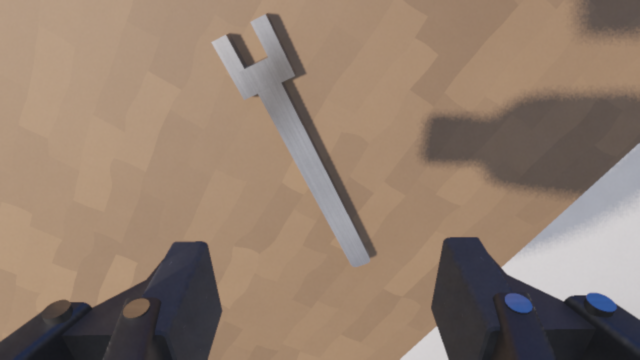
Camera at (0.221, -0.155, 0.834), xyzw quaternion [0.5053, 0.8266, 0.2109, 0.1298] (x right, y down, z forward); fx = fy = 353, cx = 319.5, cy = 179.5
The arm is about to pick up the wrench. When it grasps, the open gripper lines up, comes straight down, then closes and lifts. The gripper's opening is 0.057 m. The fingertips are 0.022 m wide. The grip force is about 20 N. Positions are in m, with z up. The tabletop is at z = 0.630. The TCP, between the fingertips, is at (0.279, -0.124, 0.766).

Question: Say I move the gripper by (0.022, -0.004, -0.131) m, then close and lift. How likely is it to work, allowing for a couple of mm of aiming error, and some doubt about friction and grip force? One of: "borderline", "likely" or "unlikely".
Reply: likely

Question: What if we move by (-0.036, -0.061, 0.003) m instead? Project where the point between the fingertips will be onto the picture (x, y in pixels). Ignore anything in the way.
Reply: (110, 28)

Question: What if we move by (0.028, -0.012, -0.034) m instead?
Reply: (260, 249)

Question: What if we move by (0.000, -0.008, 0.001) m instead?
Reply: (297, 269)

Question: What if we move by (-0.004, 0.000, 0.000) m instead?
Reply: (333, 265)
